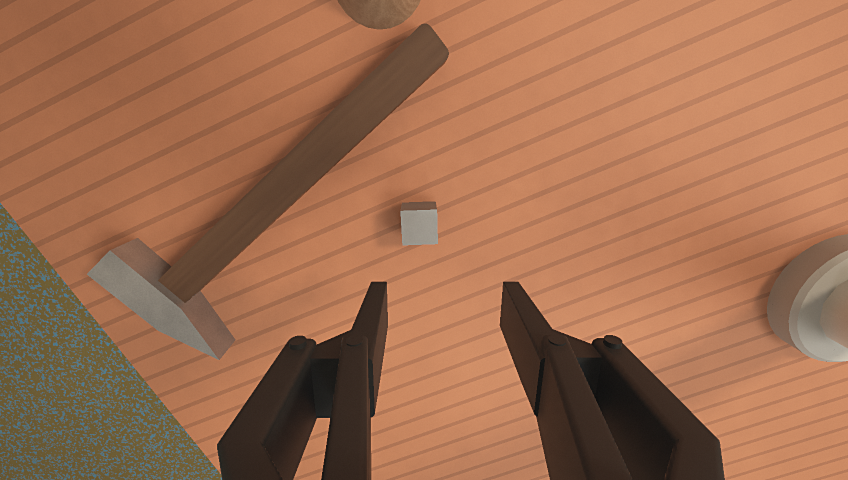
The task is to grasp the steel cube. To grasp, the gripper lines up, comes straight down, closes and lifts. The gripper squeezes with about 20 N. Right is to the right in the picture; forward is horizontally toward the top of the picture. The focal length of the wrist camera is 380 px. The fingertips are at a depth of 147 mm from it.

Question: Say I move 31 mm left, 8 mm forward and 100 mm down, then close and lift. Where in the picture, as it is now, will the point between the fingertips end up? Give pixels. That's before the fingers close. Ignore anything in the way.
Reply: (384, 216)

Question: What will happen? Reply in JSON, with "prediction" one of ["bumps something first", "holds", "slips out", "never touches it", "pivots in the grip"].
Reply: {"prediction": "bumps something first"}

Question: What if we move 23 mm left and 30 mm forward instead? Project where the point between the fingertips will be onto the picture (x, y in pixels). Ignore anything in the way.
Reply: (380, 231)

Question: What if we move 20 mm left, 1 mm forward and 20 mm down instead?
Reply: (396, 281)
